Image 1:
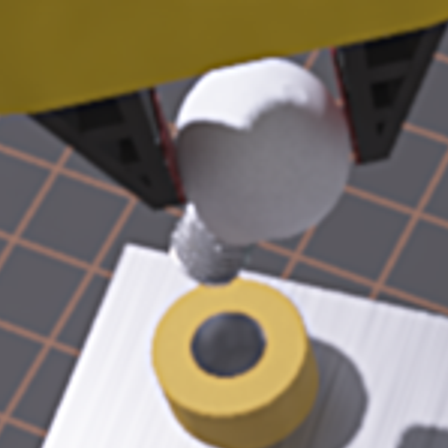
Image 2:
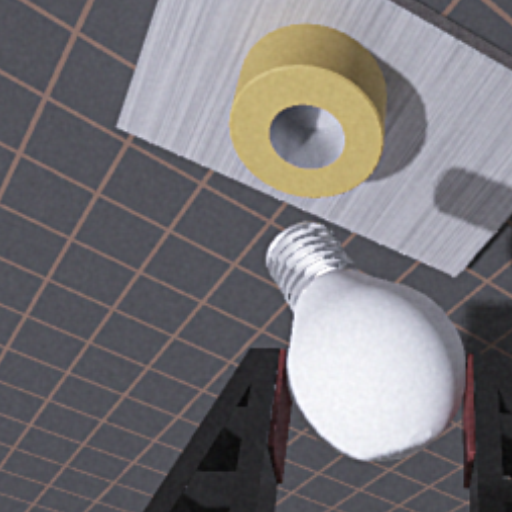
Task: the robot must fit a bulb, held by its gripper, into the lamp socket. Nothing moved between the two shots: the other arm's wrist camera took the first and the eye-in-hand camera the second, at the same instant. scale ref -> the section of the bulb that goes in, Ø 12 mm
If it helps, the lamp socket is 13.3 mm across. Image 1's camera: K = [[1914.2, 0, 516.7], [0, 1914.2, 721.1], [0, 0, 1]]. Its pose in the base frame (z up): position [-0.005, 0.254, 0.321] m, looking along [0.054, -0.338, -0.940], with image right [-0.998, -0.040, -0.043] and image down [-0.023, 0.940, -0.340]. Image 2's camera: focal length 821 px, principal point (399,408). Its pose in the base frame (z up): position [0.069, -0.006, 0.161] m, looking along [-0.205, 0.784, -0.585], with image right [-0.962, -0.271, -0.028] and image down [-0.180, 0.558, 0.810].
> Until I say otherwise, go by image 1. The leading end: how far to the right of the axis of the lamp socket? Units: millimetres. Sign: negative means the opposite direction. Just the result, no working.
+1.2

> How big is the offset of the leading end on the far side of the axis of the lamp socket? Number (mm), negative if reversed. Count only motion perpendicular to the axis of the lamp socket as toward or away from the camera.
-1.2
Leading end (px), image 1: (205,257)
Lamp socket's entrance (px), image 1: (228,344)
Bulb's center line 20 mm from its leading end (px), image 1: (247,179)
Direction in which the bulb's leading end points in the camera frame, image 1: [-0.45, 0.39, 0.81]
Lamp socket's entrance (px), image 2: (306,138)
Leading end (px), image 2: (299,250)
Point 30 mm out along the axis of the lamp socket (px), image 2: (288,258)
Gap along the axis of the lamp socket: 27.1 mm
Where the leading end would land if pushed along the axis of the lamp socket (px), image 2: (314,143)
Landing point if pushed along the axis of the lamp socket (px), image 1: (236,348)
